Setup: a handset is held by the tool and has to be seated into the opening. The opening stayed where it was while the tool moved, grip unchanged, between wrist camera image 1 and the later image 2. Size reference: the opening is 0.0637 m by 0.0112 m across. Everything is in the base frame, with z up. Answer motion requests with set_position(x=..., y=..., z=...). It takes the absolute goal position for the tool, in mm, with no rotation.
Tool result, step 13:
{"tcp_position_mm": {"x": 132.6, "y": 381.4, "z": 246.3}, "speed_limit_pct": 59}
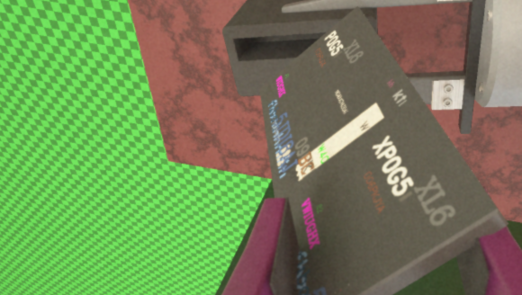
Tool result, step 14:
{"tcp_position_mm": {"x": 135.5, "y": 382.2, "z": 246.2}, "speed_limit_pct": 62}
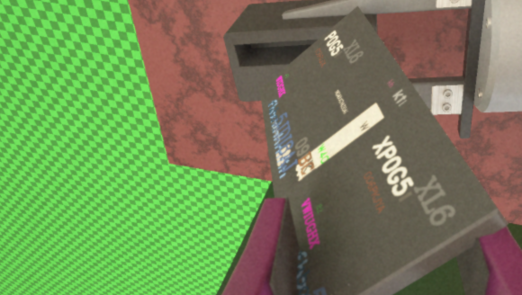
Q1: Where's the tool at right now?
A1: {"x": 135.5, "y": 382.2, "z": 246.2}

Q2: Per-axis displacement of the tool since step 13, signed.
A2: {"x": 2.9, "y": 0.8, "z": -0.1}

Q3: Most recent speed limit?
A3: 62%
